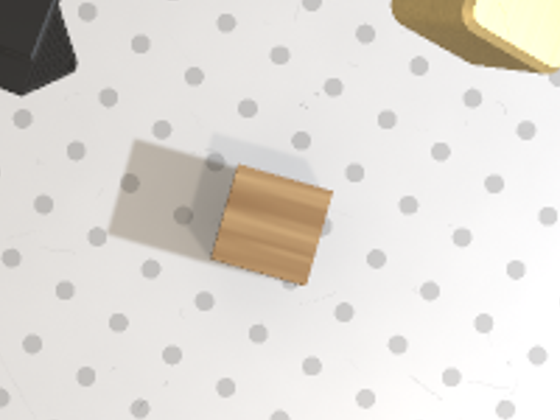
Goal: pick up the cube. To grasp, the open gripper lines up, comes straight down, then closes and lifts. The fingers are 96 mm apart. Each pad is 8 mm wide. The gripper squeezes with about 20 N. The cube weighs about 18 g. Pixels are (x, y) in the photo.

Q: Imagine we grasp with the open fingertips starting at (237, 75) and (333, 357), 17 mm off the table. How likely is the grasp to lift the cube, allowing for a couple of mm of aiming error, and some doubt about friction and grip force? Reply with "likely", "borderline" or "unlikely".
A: borderline
